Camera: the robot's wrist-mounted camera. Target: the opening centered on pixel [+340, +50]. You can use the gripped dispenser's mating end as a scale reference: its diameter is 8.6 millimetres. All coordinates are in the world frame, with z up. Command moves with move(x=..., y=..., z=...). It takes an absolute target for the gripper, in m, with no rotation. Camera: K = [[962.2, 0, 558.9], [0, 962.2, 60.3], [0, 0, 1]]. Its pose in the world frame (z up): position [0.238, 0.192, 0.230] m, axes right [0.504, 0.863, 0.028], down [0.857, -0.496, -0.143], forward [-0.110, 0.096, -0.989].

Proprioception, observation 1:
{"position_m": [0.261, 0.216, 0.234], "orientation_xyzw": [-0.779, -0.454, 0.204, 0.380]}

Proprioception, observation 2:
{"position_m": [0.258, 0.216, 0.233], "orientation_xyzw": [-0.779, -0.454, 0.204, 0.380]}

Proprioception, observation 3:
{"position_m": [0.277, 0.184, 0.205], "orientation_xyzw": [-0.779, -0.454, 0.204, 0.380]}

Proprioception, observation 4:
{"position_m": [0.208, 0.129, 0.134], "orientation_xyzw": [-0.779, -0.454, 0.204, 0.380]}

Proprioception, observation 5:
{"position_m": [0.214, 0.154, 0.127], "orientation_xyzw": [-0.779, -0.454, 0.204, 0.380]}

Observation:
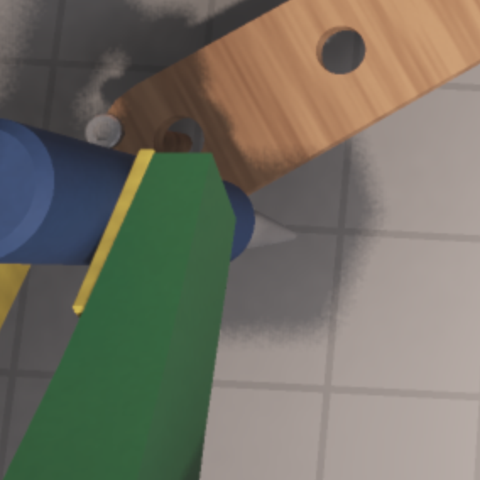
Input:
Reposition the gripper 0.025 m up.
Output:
move(x=0.214, y=0.154, z=0.152)
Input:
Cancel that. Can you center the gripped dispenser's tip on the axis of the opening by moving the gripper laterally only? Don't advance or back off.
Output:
move(x=0.186, y=0.177, z=0.127)
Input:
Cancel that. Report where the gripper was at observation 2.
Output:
[0.258, 0.216, 0.233]
